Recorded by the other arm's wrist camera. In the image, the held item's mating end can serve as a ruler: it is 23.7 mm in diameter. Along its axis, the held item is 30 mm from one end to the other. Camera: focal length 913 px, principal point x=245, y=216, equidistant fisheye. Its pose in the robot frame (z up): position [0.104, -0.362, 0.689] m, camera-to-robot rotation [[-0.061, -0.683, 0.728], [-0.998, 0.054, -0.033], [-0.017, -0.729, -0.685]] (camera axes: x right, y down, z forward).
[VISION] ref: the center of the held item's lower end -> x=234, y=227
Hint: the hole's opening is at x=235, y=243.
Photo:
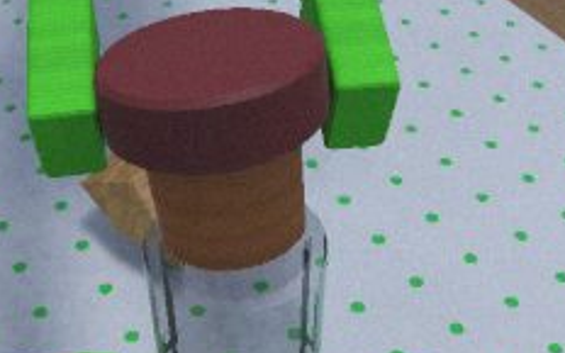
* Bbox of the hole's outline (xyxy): [159, 193, 310, 300]
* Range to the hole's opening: 14.6 cm

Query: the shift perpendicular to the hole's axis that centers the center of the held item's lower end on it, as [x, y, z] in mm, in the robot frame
[0.0, 0.0, 0.0]
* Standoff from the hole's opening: 3.6 mm
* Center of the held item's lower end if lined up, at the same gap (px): x=234, y=227

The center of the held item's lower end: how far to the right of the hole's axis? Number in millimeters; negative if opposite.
0.0

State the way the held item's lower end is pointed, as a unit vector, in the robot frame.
[-0.17, -0.10, -0.98]

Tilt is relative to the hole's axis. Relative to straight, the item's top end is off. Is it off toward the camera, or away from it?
away

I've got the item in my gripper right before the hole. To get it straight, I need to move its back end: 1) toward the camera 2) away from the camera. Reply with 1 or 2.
1
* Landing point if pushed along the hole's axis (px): x=235, y=243
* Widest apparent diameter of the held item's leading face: 143 px
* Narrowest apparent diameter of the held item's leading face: 80 px

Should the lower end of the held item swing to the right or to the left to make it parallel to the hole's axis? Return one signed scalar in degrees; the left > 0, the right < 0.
+6
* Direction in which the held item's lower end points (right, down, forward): [0.12, 0.82, 0.55]
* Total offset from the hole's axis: 0.0 mm
